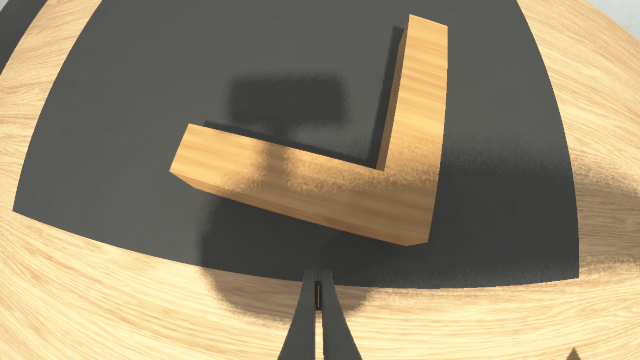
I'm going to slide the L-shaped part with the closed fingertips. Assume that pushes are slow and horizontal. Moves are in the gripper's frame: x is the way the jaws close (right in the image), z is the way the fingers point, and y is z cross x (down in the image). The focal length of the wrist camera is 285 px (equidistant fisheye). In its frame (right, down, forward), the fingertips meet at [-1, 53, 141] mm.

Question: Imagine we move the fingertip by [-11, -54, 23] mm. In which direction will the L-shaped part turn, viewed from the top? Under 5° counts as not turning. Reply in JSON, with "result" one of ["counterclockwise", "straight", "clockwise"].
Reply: {"result": "clockwise"}

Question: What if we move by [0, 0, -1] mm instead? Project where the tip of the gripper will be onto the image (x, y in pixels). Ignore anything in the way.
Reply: [318, 283]
